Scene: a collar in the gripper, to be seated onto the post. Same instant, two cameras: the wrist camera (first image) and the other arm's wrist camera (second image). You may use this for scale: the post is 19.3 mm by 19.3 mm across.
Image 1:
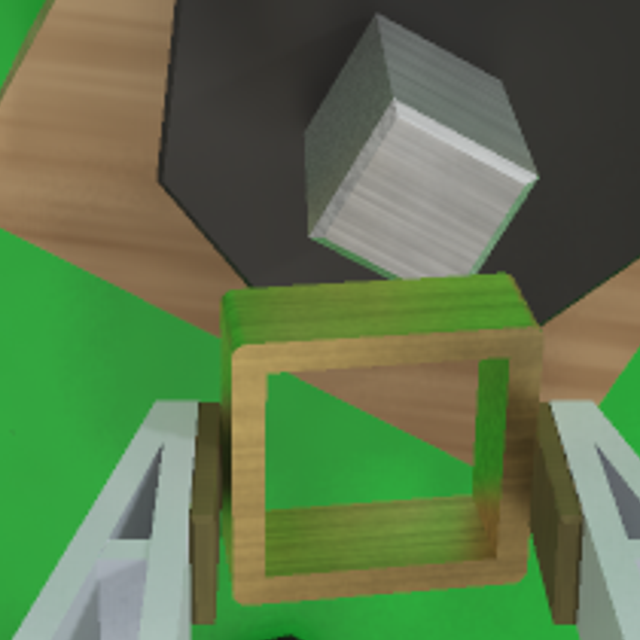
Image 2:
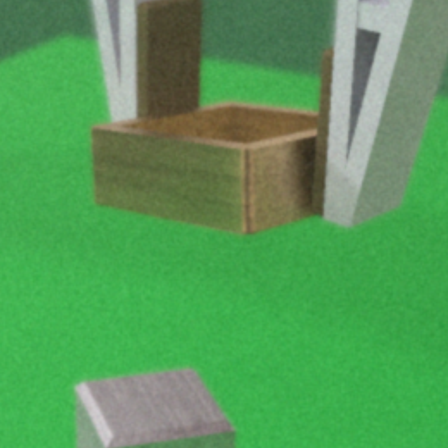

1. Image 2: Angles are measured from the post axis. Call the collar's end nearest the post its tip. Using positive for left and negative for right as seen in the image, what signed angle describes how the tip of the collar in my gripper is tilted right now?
-2°

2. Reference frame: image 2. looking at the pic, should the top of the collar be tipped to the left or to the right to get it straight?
right

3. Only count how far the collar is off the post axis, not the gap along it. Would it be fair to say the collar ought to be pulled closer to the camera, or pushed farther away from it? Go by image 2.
pulled

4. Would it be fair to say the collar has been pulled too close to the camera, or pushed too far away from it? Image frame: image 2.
pushed

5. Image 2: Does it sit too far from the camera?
Yes.

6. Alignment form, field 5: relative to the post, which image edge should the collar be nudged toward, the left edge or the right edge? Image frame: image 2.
Left edge

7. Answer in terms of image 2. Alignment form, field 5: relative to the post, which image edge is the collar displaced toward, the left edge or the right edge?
Right edge

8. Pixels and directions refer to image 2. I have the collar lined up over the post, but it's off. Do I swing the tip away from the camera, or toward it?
Away from the camera.
